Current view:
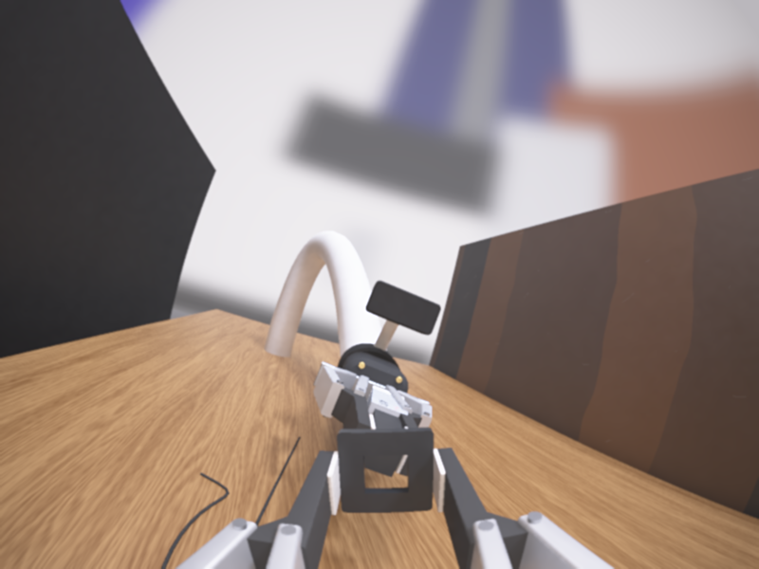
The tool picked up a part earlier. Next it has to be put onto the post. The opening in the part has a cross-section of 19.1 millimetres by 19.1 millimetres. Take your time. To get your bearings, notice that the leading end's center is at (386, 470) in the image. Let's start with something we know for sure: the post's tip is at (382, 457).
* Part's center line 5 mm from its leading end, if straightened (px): (386, 474)
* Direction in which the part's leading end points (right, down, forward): [0.01, 0.12, 0.99]
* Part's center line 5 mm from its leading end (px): (386, 474)
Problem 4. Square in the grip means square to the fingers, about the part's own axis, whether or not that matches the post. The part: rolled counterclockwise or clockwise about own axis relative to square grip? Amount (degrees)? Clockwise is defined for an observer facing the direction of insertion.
0°
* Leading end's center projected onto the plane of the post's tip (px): (385, 458)
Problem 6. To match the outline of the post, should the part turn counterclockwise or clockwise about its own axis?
Clockwise
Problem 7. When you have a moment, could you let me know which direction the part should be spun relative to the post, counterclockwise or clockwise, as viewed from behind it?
Clockwise
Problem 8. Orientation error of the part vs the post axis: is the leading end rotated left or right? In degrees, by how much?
0°
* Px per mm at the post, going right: 2.1
